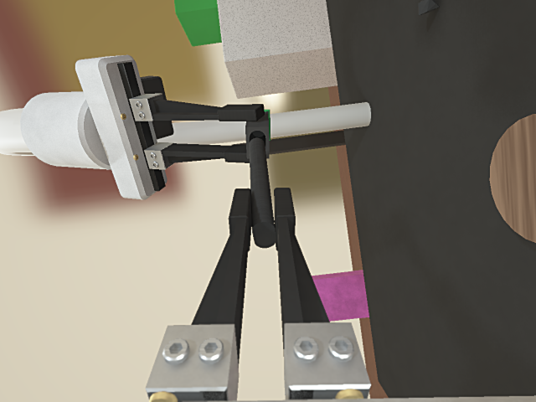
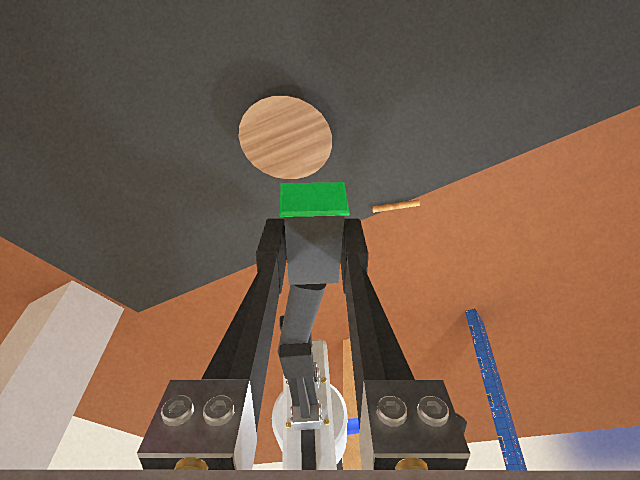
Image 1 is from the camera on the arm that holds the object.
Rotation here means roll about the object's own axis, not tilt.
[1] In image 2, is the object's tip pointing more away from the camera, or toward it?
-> toward
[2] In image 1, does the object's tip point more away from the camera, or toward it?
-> away
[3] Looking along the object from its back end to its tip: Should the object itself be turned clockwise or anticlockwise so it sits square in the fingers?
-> clockwise
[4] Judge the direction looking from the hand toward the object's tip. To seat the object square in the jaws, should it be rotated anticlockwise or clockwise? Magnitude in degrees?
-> clockwise, 6°
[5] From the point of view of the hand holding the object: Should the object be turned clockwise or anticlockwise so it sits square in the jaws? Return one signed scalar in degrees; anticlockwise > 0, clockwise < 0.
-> -6
